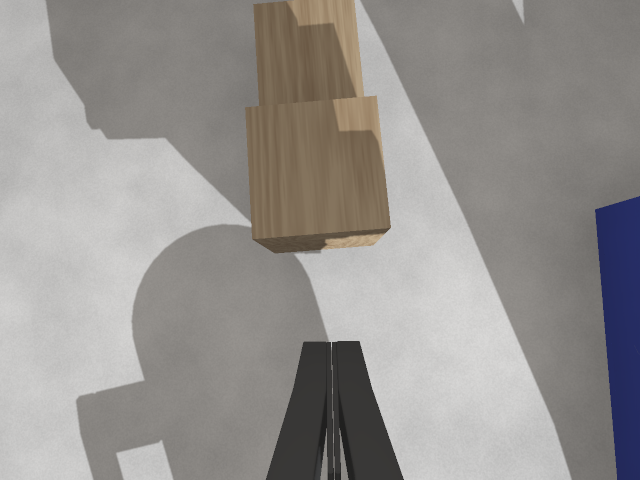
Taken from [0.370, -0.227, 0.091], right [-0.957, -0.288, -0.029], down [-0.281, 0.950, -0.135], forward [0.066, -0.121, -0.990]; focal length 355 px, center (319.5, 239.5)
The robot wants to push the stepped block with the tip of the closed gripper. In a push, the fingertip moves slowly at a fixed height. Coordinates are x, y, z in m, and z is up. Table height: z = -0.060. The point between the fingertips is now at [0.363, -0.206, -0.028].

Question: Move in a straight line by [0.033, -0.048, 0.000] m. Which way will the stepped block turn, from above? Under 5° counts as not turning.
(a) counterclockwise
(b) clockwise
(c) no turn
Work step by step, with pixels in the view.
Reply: The push goes from [331, 358] to [277, 192].
In the view, it goes mostly up.
The center of mass is at [315, 143]. Projected to the push's height, it's at [313, 127].
The push's line passes left of the center of mass.
Pushing up, left of the center of mass, turns it clockwise.
Answer: b

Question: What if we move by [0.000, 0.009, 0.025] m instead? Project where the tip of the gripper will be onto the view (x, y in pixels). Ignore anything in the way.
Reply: [321, 413]

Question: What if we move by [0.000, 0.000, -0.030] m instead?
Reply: [331, 343]

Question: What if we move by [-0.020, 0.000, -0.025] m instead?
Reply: [380, 361]

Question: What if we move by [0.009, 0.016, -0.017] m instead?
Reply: [296, 384]

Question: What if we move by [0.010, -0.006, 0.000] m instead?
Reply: [307, 329]

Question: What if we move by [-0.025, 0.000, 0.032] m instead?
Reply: [435, 418]

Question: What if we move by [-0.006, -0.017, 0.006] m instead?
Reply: [365, 312]
